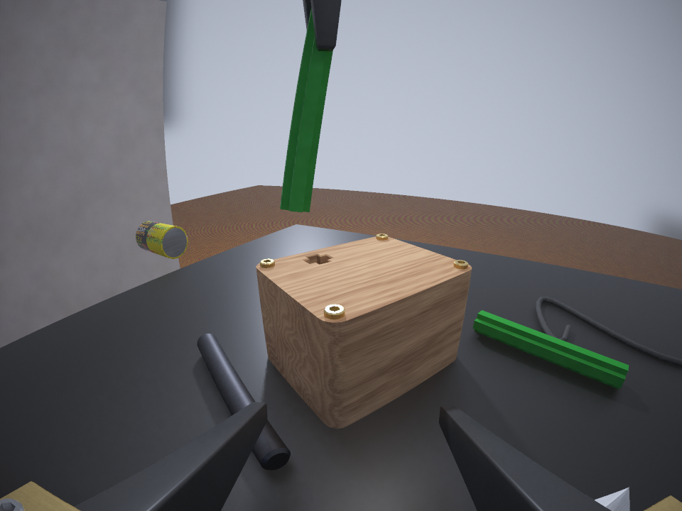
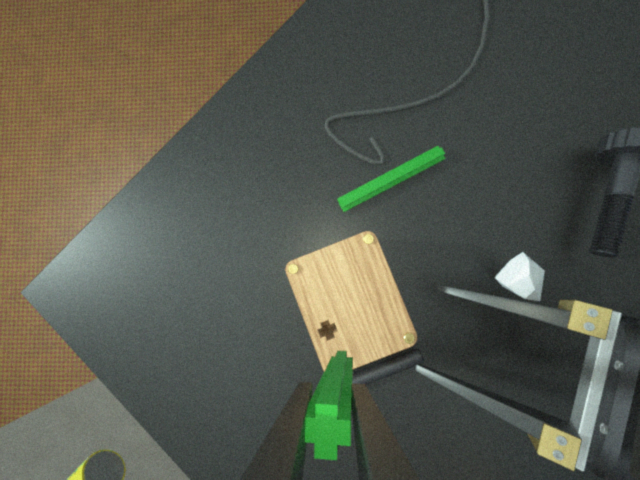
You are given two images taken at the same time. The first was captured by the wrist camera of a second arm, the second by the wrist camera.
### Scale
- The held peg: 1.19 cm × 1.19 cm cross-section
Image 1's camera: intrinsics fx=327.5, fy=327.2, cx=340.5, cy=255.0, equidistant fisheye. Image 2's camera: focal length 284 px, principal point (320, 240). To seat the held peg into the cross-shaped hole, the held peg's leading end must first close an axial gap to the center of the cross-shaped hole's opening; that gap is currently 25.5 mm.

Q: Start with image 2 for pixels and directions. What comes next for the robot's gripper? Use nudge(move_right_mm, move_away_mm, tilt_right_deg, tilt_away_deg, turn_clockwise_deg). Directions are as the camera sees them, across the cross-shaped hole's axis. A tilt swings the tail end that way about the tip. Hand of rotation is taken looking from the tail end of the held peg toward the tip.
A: nudge(-8.2, -10.8, 4, 10, -22)
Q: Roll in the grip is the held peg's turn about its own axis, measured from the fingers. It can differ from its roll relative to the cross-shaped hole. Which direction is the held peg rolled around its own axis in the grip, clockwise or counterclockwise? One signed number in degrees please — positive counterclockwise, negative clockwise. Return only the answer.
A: 0
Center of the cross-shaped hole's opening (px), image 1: (318, 258)
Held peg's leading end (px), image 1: (294, 210)
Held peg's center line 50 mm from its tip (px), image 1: (310, 92)
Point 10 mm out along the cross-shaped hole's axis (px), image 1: (317, 238)
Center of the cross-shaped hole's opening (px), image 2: (327, 330)
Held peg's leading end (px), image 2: (342, 361)
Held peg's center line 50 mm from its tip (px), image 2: (336, 385)
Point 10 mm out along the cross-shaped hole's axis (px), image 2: (327, 334)
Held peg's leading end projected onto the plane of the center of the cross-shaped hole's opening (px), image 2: (340, 347)
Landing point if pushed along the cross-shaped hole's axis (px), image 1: (297, 267)
